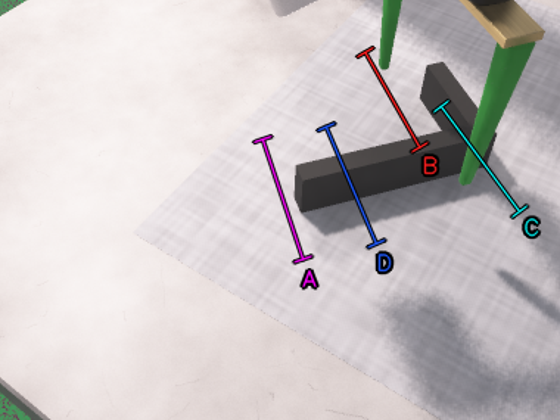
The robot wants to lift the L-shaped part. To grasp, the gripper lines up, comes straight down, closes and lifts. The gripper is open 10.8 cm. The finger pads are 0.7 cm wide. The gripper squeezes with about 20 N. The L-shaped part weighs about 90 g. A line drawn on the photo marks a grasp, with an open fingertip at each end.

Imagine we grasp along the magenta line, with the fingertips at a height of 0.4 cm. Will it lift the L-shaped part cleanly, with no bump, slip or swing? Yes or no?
No
